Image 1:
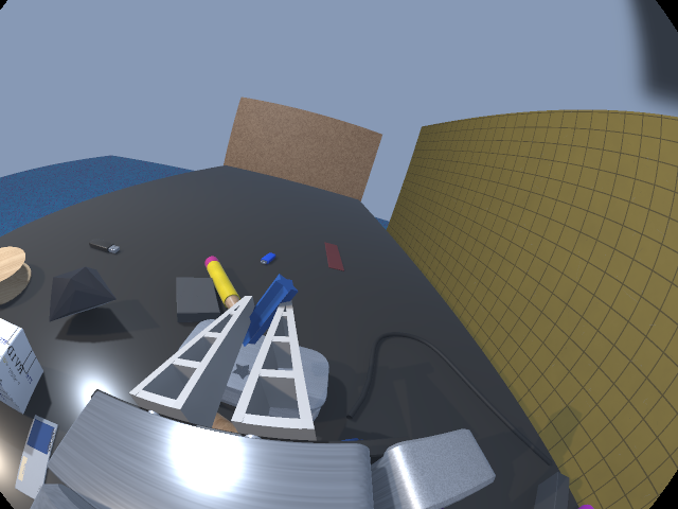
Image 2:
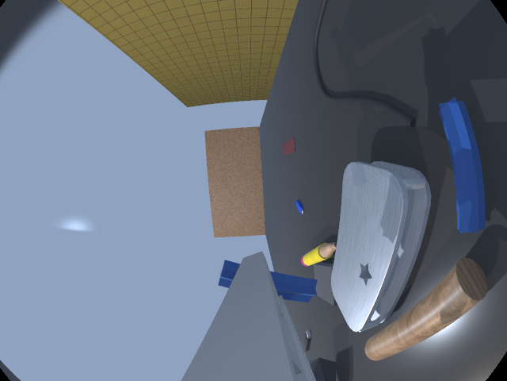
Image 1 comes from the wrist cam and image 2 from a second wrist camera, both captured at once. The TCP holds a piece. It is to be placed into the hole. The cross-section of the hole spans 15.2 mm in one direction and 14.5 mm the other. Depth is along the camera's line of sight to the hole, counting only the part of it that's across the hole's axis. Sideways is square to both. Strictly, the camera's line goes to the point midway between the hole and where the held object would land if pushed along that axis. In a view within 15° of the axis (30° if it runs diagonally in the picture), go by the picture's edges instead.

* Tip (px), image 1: (244, 338)
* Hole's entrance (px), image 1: (242, 370)
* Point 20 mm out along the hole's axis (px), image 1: (244, 351)
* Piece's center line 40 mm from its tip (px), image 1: (278, 294)
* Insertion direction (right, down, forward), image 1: [-0.29, 0.90, 0.34]
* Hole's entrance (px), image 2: (365, 273)
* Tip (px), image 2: (311, 289)
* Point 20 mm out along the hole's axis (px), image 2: (335, 280)
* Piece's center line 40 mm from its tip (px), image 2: (237, 275)
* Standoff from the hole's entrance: 35 mm
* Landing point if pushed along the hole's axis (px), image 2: (367, 277)
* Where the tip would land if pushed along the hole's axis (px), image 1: (240, 373)
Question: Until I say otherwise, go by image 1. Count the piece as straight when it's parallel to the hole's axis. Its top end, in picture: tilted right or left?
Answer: right
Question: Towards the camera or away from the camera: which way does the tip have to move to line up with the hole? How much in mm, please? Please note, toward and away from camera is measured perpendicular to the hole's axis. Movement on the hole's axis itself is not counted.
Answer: Away, 3 mm
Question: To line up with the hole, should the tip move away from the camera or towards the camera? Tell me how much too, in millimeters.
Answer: Away, 3 mm
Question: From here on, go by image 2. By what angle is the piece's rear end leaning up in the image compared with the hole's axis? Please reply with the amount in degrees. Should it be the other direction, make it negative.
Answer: 15
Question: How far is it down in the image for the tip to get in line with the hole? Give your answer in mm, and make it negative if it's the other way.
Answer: -3
